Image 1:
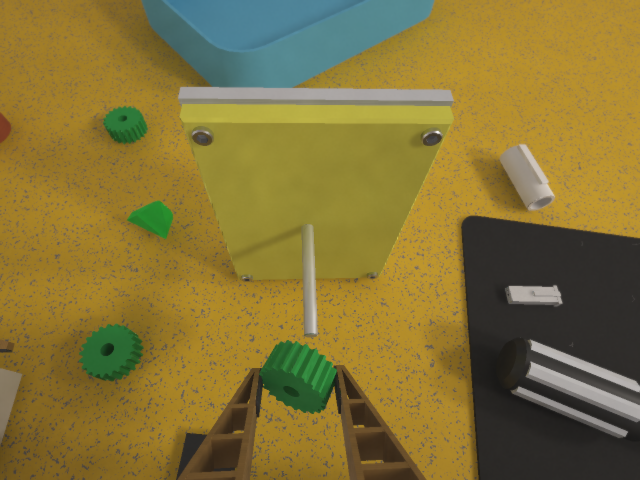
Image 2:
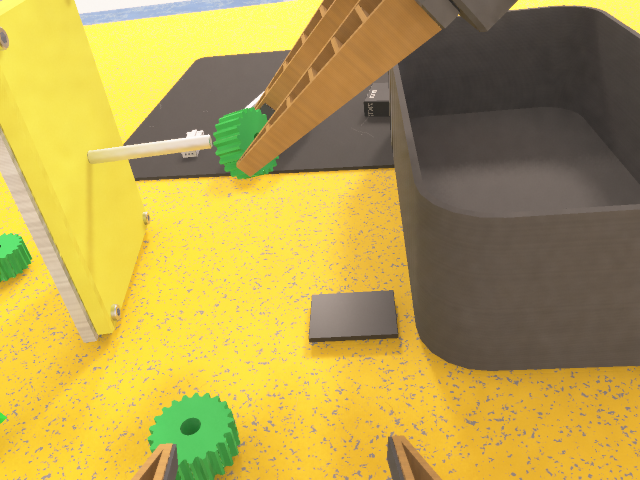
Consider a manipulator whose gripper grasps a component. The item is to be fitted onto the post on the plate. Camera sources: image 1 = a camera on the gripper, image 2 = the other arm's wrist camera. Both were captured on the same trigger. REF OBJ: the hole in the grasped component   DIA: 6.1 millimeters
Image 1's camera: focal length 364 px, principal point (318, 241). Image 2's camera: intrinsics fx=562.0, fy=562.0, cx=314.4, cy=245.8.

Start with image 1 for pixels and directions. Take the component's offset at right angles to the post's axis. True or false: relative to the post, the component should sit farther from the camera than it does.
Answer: False
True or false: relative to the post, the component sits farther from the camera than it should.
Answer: True
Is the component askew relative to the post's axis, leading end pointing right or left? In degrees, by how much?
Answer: Right, 25°
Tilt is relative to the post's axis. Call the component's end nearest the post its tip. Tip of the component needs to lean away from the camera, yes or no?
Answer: No
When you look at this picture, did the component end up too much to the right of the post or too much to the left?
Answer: left
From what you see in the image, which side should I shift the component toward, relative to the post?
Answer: The right
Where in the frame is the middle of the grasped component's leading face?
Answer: (305, 363)
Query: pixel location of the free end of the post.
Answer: (310, 335)
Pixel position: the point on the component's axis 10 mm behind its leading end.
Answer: (292, 388)
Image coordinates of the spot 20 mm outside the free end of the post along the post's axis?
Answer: (312, 394)
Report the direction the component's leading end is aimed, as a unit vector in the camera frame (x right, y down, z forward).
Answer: [0.38, -0.59, 0.71]
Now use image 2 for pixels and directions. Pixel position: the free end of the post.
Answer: (210, 141)
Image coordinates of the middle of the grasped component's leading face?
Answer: (235, 147)
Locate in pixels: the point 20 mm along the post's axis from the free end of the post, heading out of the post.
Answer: (262, 134)
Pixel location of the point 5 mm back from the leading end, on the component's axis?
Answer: (246, 144)
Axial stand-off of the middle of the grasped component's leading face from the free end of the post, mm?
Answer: 9.2 mm
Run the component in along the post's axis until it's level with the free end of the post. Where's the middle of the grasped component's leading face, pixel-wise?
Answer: (212, 150)
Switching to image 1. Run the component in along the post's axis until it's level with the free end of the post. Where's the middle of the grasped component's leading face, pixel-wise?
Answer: (304, 338)
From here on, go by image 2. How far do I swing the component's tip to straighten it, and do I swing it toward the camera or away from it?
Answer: 32°, toward the camera
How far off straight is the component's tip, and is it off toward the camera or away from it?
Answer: 32°, away from the camera
